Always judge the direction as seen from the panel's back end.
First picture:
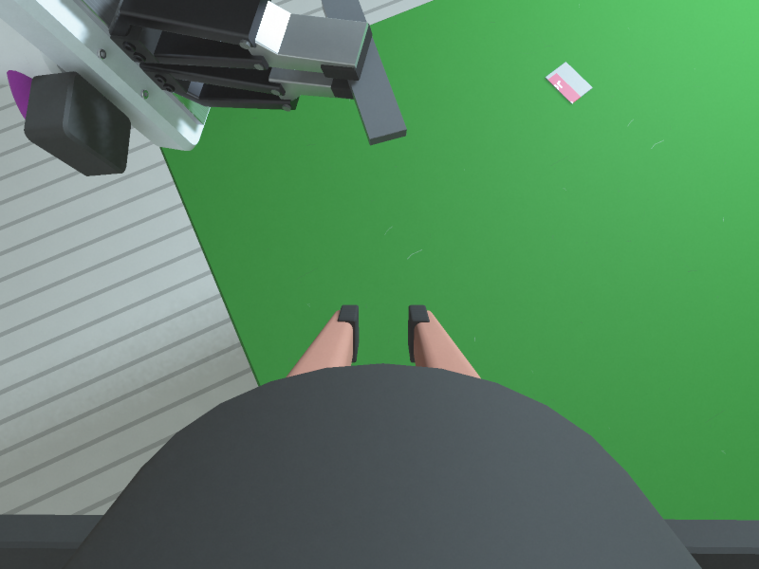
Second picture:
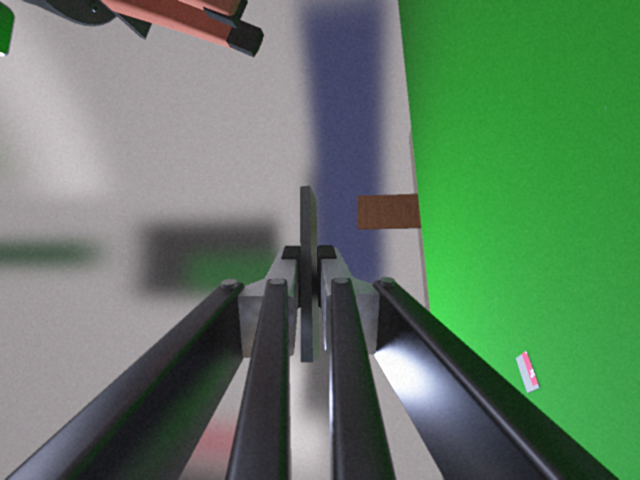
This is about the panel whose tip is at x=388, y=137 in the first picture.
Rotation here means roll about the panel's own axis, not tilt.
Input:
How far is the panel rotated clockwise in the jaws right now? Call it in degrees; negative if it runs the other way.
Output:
-11.9
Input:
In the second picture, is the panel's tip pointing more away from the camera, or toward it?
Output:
away
